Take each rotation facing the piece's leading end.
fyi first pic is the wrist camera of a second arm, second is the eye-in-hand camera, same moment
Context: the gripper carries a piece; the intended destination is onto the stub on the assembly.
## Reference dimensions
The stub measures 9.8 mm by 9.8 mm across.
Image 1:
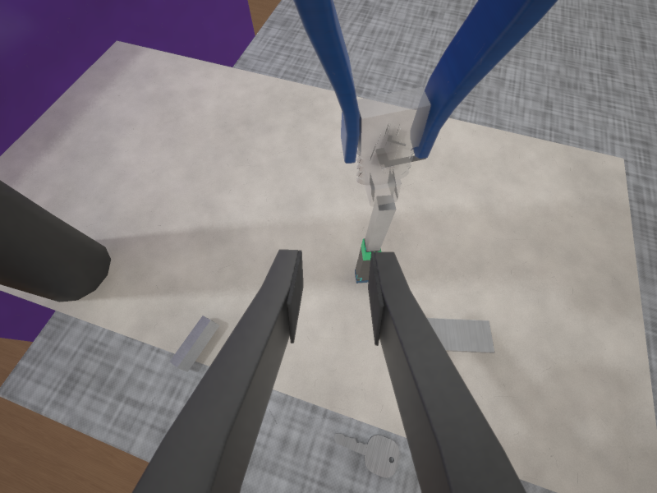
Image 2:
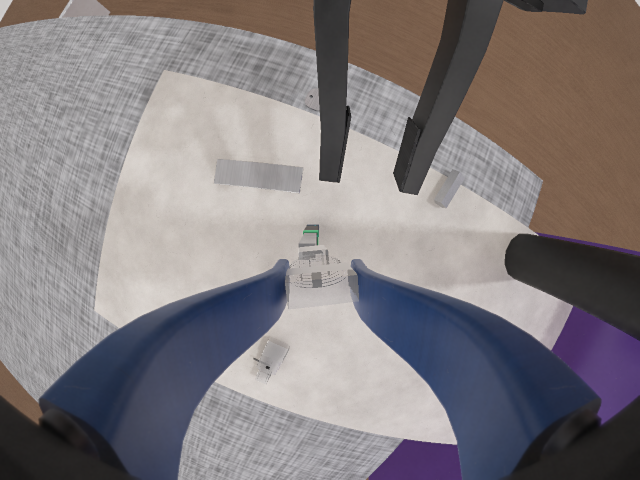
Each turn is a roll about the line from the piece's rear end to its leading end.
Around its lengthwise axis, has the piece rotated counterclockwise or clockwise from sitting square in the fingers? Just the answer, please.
Clockwise
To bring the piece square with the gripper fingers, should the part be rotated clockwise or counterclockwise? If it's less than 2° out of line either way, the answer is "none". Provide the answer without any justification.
Counterclockwise
